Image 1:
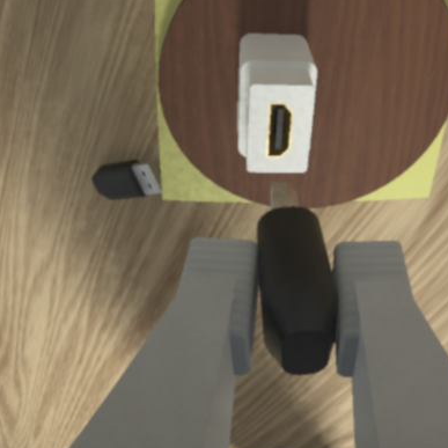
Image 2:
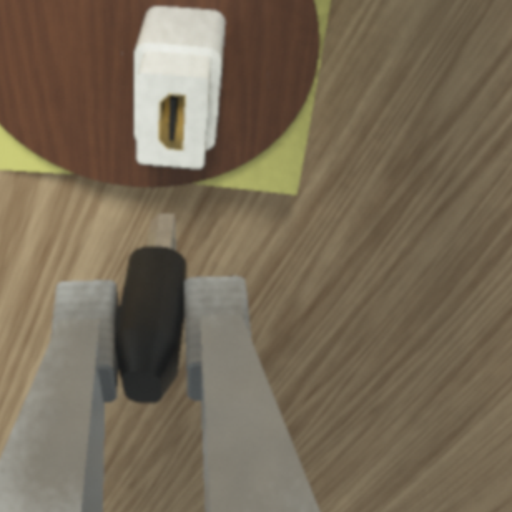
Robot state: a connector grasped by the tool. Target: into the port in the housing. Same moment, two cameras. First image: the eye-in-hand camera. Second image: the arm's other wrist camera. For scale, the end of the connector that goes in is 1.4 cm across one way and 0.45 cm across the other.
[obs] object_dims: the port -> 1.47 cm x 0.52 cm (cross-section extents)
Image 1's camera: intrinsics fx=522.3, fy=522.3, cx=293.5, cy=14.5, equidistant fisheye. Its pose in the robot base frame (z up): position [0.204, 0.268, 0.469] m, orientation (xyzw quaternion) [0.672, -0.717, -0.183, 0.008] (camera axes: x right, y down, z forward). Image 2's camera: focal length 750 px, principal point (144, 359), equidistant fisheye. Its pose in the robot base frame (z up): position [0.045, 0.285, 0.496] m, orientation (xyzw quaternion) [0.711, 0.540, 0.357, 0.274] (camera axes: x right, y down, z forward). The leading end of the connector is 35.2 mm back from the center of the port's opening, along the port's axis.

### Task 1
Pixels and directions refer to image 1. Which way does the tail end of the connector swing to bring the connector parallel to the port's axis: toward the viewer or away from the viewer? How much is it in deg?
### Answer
Away, 4 deg
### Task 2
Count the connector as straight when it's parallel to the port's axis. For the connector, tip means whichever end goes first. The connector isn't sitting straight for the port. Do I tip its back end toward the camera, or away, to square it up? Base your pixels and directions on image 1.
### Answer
Away
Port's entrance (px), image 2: (171, 122)
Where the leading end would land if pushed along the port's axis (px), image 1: (270, 120)
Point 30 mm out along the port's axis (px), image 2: (155, 208)
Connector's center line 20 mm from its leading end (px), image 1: (294, 287)
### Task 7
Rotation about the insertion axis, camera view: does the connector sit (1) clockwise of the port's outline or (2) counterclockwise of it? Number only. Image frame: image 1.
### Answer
2
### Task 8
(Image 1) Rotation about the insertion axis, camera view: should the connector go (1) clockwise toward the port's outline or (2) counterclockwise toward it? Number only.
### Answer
1
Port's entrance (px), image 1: (279, 130)
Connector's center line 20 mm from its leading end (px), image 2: (151, 322)
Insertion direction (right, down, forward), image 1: [-0.11, -0.30, 0.95]
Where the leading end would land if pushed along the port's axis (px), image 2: (181, 133)
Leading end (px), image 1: (283, 213)
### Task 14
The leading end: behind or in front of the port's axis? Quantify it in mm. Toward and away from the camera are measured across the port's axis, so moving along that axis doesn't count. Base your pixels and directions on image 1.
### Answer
In front, 3 mm
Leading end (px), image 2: (164, 238)
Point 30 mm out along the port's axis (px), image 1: (292, 207)
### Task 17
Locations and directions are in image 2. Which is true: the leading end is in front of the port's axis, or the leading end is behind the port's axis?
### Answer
Behind
